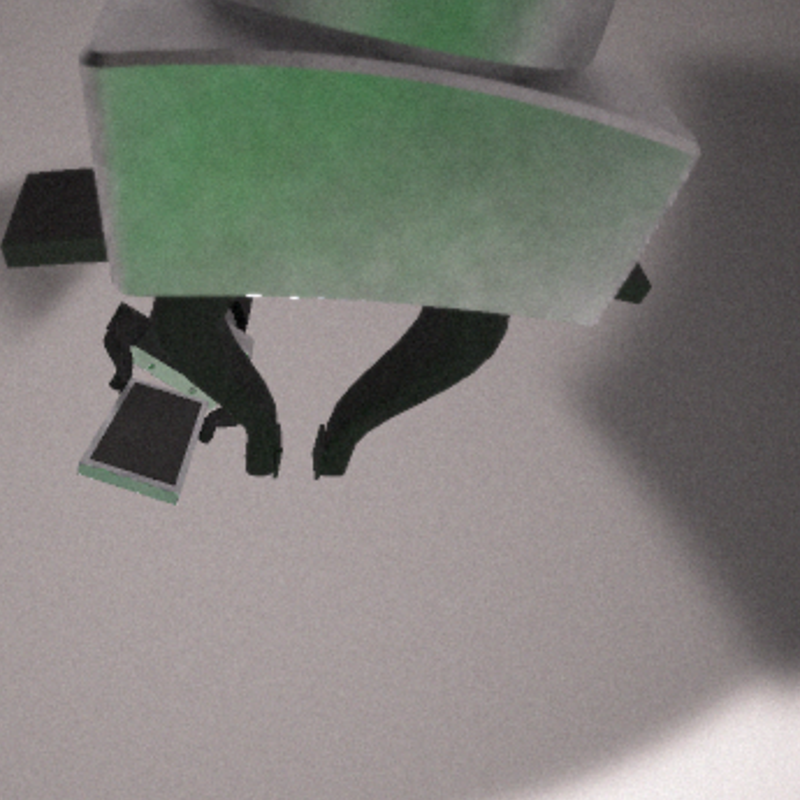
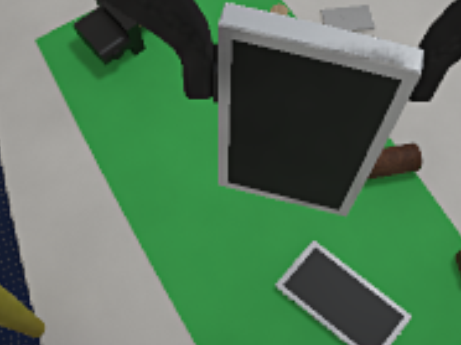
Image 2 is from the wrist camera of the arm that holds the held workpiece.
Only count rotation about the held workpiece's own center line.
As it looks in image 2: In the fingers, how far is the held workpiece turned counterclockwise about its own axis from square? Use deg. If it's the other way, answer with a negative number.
-15
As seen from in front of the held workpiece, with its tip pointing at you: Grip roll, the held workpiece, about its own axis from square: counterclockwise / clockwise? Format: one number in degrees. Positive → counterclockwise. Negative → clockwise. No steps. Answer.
15
